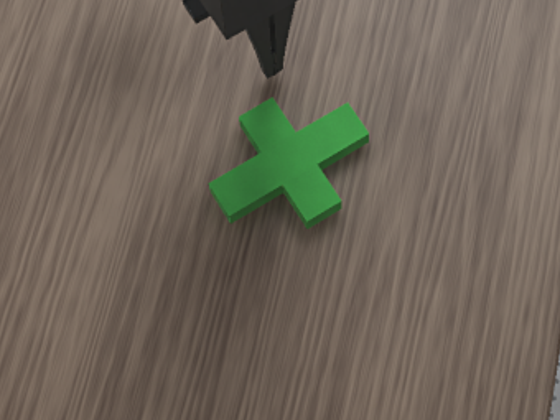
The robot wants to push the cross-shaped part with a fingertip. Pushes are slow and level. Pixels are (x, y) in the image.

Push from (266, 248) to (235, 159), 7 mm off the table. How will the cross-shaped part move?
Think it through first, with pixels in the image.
In the image, it goes mostly up.
The center of mass is at (289, 162).
The push's line passes left of the center of mass.
Pushing up, left of the center of mass, turns it clockwise.
Answer: It slides, and turns clockwise by about 35° (seen from above).
